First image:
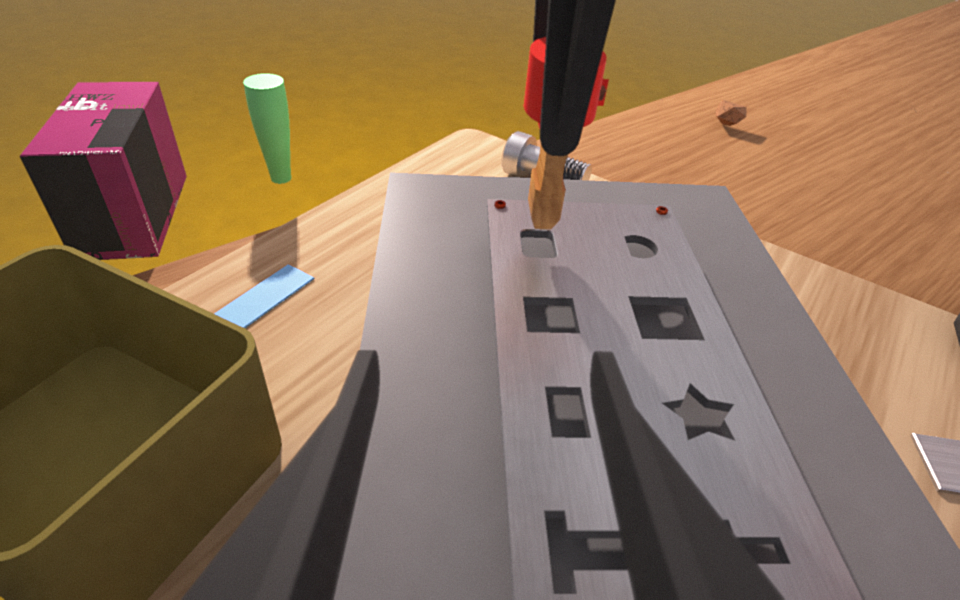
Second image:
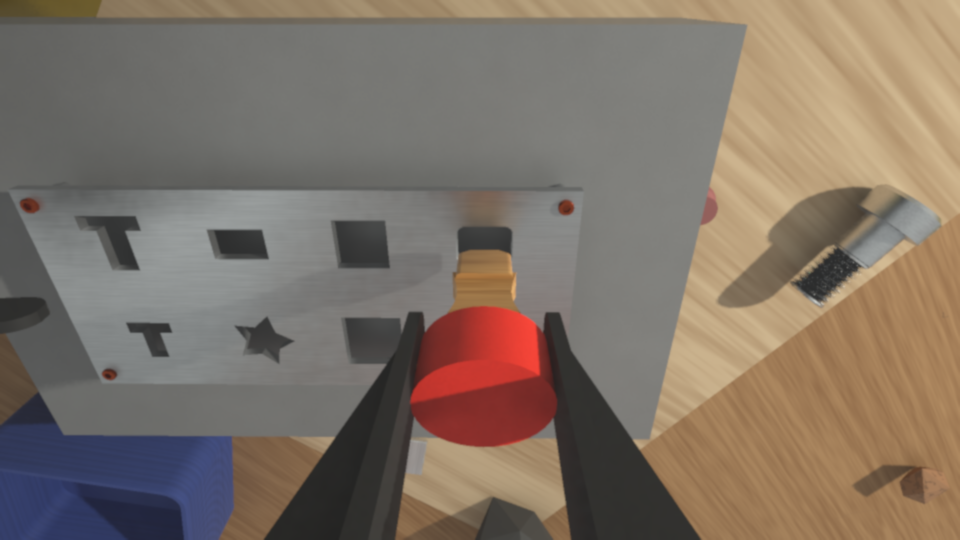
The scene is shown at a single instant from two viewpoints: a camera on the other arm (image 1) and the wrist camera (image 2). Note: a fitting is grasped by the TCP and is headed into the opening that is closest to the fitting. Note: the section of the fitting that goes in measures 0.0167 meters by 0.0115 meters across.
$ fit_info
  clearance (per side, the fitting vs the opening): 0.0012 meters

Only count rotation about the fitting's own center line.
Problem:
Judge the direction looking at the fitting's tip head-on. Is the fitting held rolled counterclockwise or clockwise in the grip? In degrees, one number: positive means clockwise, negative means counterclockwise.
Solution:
0
